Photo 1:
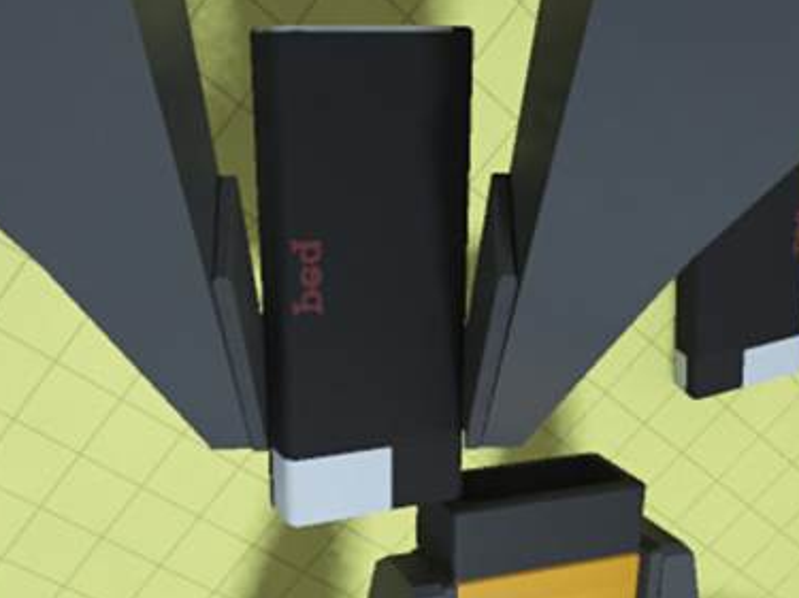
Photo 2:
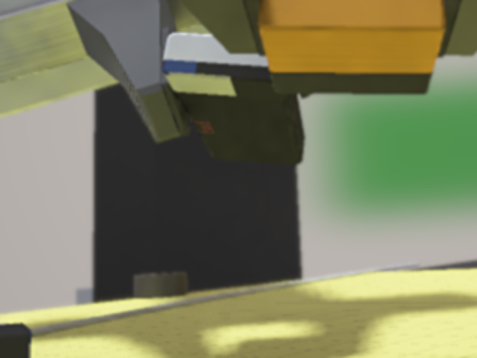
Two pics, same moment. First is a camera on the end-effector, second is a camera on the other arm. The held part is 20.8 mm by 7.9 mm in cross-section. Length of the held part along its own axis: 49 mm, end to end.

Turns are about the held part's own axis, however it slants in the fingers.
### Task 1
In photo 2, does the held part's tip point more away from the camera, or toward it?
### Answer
toward

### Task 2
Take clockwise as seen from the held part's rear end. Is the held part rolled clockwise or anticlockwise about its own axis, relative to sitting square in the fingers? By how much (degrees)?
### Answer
anticlockwise, 23°

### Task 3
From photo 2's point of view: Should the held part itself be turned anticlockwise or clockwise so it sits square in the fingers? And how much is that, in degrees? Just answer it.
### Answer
anticlockwise, 23°
